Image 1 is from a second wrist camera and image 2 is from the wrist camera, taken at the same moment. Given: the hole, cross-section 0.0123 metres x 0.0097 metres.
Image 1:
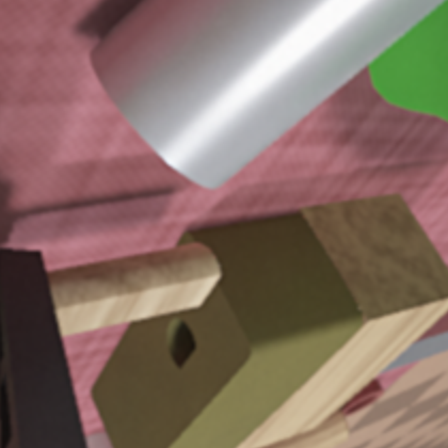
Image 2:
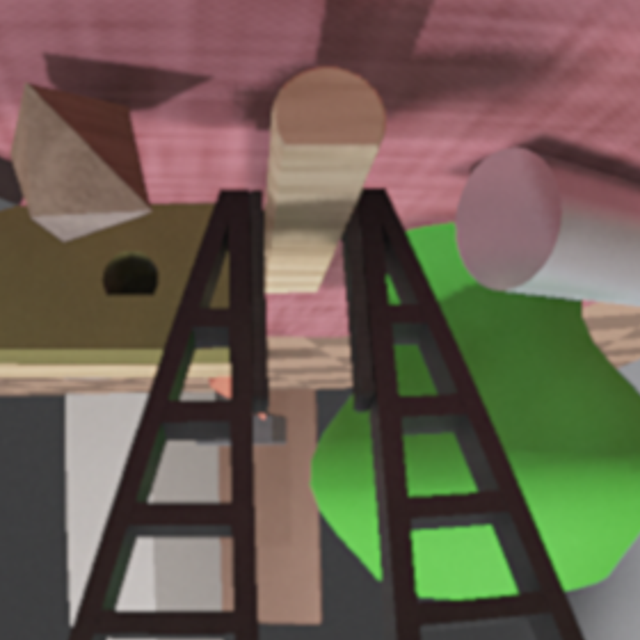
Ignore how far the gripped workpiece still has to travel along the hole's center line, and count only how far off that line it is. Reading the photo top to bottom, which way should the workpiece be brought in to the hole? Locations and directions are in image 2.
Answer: Toward the top
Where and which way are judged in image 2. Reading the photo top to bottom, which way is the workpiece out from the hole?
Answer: Toward the bottom
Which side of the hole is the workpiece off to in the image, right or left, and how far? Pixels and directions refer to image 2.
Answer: Right, 33.5 mm
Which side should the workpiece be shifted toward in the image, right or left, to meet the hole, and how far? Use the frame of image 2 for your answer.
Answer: Left, 33.5 mm
